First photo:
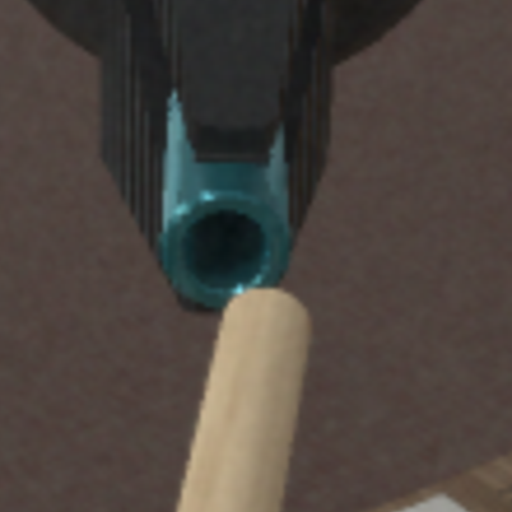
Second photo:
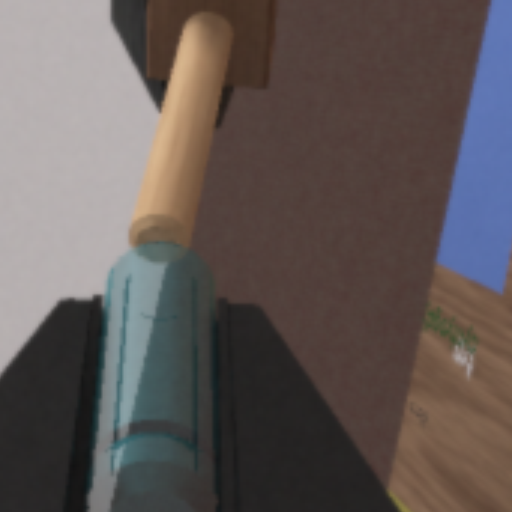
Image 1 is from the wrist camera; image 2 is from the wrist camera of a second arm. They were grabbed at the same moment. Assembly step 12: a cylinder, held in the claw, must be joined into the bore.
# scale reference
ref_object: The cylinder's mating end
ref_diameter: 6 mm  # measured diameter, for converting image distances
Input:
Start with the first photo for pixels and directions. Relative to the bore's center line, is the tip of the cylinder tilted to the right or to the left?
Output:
right

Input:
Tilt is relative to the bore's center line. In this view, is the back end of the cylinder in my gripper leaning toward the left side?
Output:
Yes

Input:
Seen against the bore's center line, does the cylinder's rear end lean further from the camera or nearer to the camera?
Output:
further

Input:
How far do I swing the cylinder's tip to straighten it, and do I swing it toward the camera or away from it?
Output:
7°, away from the camera

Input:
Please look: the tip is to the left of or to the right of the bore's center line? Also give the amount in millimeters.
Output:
right, 2.8 mm

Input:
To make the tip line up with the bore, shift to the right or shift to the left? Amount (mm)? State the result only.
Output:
left, 2.8 mm

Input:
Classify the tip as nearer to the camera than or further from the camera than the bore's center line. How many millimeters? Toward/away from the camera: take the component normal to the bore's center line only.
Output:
nearer, 0.3 mm
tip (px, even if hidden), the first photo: (268, 318)
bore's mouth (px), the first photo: (226, 252)
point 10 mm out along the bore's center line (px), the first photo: (226, 314)
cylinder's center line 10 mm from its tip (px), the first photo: (250, 404)
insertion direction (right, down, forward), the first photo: [0.00, -0.32, 0.95]
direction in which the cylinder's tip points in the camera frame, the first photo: [0.13, -0.42, 0.90]
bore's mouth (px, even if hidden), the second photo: (160, 286)
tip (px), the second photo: (157, 244)
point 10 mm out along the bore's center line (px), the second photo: (163, 227)
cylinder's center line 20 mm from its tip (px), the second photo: (185, 128)
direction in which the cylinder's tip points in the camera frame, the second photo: [-0.12, 0.44, -0.89]
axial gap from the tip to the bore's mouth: 11.4 mm
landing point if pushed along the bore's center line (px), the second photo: (154, 313)
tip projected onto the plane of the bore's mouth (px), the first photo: (264, 248)

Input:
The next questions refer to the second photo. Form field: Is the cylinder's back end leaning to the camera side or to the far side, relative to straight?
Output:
The back end leans 7° to the camera side.

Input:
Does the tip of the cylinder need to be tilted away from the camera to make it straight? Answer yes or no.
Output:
no
